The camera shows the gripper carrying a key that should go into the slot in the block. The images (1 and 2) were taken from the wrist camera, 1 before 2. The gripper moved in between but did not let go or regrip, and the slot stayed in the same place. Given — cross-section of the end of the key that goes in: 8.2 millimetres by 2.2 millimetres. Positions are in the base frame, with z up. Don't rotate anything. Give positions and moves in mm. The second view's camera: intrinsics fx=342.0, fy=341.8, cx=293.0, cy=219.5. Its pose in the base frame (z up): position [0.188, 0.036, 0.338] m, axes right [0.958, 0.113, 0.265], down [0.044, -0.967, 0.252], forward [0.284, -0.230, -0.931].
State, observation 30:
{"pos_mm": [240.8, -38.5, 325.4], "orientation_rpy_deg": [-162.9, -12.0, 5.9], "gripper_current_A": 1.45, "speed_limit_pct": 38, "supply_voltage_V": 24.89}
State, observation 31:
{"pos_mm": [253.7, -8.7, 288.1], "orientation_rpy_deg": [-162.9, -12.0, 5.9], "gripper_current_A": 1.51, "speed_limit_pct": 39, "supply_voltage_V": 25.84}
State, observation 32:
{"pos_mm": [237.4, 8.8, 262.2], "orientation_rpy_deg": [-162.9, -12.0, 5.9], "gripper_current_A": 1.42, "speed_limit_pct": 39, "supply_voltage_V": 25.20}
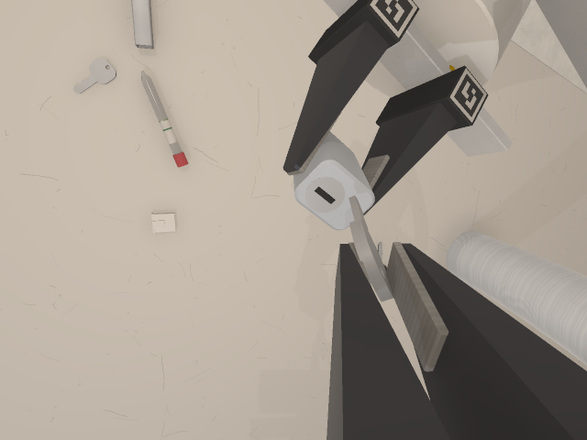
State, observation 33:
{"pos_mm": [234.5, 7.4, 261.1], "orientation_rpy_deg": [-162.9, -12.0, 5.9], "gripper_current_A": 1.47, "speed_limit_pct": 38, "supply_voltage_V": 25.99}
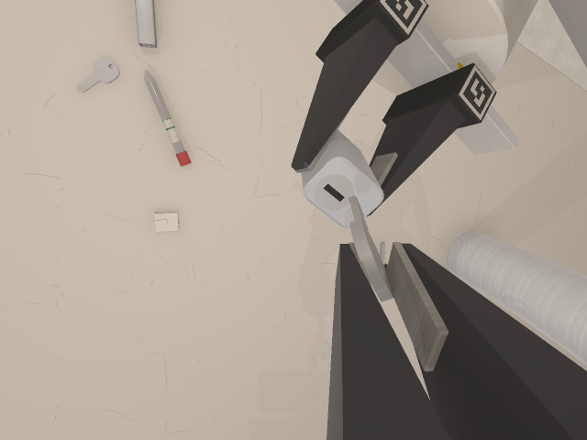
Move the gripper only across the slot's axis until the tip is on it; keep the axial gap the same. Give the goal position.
[227.6, 8.0, 259.8]
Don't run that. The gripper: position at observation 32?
[237.4, 8.8, 262.2]
